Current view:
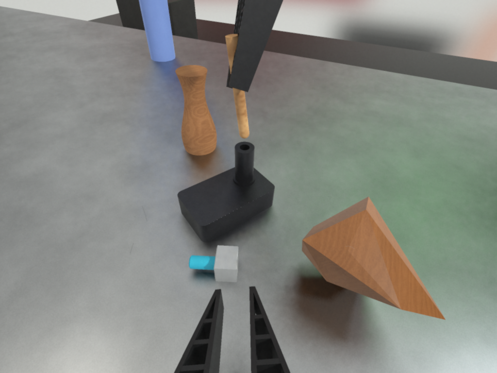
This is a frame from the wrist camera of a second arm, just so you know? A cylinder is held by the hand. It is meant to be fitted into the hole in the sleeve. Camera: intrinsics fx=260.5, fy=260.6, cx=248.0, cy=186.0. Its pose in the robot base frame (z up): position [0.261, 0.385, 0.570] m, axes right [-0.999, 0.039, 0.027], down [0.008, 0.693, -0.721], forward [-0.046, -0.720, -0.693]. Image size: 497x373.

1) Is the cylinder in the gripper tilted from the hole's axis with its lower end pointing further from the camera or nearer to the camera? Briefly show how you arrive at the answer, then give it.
If it were straight, the cylinder would be seen about 57° from end-on
It's seen about 59° from end-on
Its upper end leans 59 - 57 = 2° further from the camera, so its lower end points nearer to the camera
=> Nearer

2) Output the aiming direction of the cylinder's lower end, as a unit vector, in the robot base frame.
[-0.13, 0.04, -0.99]

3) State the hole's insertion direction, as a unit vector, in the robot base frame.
[0.00, 0.00, -1.00]

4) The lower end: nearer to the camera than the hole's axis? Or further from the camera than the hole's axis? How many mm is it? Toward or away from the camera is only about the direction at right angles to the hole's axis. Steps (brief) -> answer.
Lower end at (244, 137), hole at (244, 147)
Gap along the axis ≈ 9.6 mm
Pushed straight in, it lands at (244, 147)
Its miss has a component of 0.0 px nearer to the camera
Scale that way ≈ 0.69 px/mm
Offset = 0.0 / 0.69 = 0.0 mm
=> 0.0 mm

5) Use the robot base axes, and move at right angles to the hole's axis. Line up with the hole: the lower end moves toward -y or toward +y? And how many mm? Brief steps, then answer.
Move to the right ≈ 0.0 mm, along [-1.00, 0.04, 0.00]
Move further from the camera ≈ 0.0 mm, along [-0.04, -1.00, 0.00]
y: 0.0 × 0.04 + 0.0 × -1.0 = 0.0 mm
=> 0.0 mm

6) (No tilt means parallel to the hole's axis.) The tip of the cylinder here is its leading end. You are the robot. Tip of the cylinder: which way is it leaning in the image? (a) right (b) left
a

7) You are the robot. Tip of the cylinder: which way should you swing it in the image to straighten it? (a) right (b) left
b
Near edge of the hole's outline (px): (244, 150)
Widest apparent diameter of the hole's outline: 10 px
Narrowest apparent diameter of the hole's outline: 6 px
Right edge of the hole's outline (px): (249, 147)
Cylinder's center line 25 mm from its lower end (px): (241, 109)
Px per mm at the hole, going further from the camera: 0.7
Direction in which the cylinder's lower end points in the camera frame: [0.10, 0.74, 0.66]
